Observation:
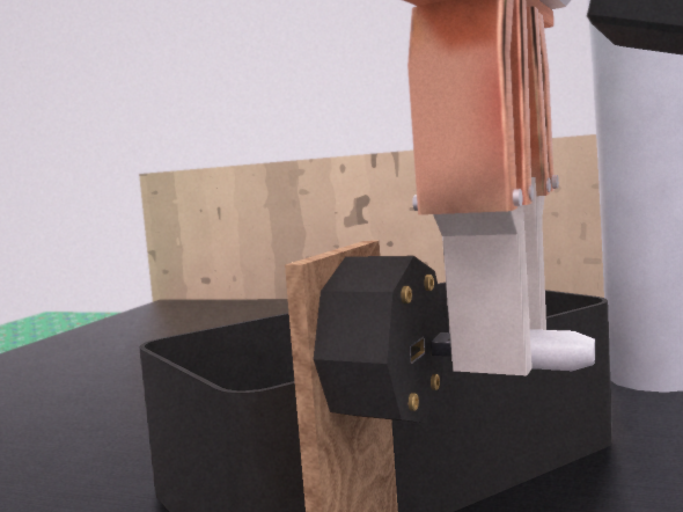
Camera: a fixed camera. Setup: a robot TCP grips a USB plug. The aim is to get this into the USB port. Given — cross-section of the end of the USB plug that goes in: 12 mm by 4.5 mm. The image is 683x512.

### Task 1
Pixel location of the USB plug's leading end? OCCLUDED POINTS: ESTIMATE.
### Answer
(435, 343)
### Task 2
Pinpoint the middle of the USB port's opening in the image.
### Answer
(417, 349)
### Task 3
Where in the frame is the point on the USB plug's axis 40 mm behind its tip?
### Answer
(564, 350)
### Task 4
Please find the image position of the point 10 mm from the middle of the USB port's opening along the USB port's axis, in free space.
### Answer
(447, 351)
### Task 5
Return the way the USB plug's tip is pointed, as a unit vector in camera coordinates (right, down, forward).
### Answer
[-0.91, 0.00, 0.41]
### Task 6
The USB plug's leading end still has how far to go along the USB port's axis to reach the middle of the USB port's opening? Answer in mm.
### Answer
3.5 mm
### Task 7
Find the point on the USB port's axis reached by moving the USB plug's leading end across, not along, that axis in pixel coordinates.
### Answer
(427, 350)
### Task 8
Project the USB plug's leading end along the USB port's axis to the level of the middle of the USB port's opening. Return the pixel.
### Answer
(425, 343)
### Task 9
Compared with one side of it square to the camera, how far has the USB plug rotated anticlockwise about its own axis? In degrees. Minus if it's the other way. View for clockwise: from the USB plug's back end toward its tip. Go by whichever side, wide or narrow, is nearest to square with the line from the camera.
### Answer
17
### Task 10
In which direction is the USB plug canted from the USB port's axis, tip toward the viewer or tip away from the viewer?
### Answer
toward
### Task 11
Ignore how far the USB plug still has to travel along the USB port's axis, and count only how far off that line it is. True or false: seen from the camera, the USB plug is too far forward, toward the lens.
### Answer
False
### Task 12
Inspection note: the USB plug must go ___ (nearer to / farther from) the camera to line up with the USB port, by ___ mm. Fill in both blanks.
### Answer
Nearer to, 7.2 mm
